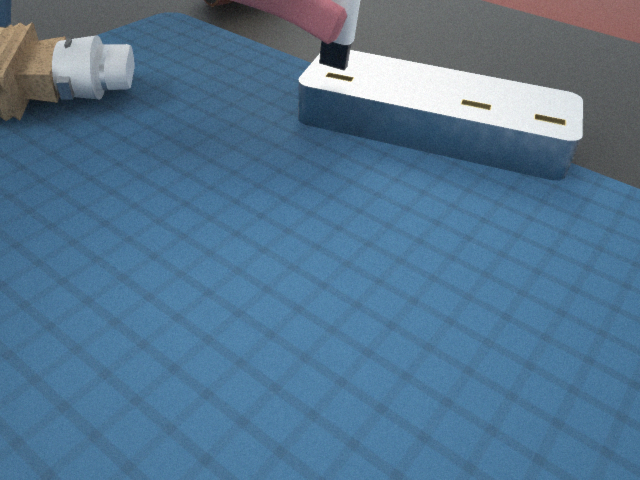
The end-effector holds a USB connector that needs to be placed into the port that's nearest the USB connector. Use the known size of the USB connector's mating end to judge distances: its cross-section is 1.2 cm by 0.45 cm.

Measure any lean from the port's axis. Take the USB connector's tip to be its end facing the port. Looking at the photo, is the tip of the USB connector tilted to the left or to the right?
To the left.
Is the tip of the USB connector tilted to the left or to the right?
The tip is tilted to the left.
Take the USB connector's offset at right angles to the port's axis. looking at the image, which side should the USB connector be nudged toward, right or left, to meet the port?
right
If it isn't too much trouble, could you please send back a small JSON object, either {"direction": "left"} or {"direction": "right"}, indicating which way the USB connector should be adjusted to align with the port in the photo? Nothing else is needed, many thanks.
{"direction": "right"}
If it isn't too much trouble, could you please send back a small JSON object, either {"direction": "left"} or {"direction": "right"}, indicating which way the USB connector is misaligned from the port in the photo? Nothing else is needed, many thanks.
{"direction": "left"}
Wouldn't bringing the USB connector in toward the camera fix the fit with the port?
No
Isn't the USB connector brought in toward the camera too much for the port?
Yes
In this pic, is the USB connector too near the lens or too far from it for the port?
Too near
